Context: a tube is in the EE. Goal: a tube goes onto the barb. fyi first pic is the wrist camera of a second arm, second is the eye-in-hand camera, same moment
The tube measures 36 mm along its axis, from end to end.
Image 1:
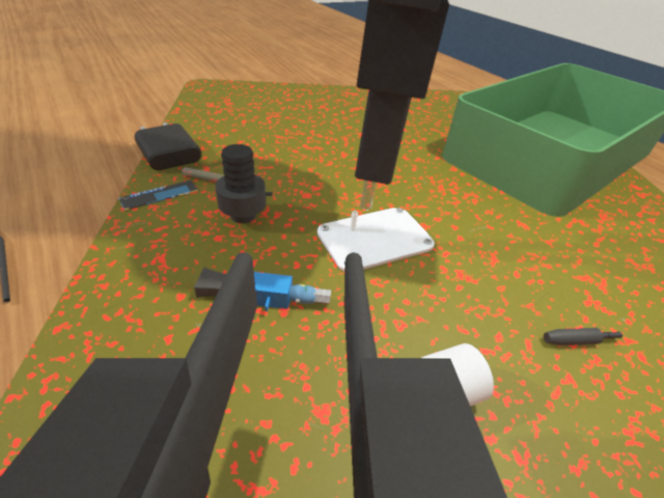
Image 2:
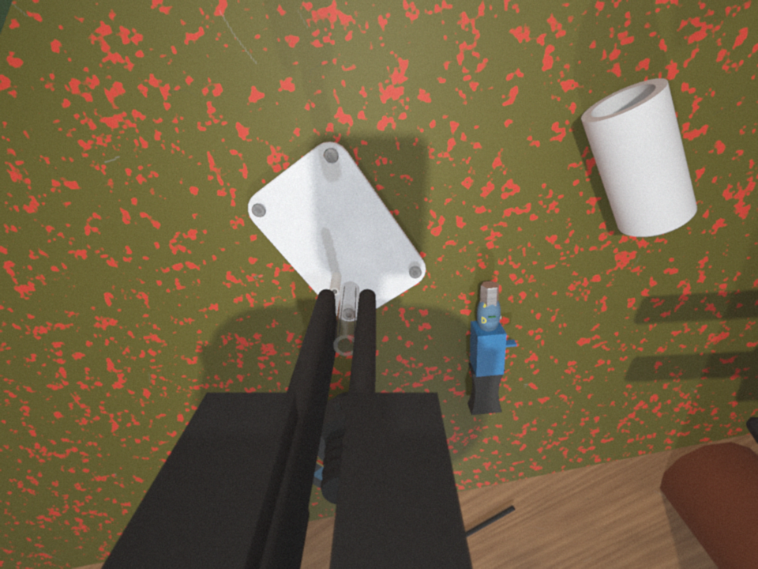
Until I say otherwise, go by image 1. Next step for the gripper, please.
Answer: Move the tube 6.1 mm left and 7.0 mm to the far side. Then push it straight on.
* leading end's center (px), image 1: (365, 206)
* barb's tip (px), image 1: (355, 212)
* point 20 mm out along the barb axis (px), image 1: (358, 186)
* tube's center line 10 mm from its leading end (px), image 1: (368, 193)
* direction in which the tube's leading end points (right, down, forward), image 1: [-0.10, 0.74, 0.66]
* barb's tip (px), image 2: (334, 291)
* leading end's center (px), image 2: (349, 289)
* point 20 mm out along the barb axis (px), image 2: (330, 318)
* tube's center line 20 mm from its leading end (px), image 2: (348, 316)
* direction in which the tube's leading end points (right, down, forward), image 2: [-0.04, -0.43, 0.90]
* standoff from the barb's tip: 10.7 mm
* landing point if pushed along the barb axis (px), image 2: (350, 277)
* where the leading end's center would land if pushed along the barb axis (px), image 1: (363, 220)
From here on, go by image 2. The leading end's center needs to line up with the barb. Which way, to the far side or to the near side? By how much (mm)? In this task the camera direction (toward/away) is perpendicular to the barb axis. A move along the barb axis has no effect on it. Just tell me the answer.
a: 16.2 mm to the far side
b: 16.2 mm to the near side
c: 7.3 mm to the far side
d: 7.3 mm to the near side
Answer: c
